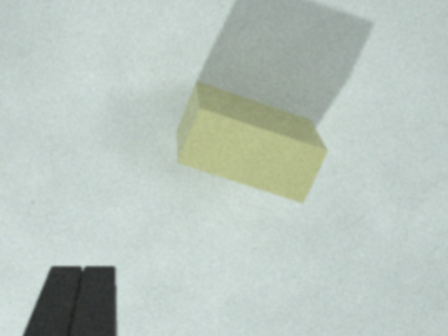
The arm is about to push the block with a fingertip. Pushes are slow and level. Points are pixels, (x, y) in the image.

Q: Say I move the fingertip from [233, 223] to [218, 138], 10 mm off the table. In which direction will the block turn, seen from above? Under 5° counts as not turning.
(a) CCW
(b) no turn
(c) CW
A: c
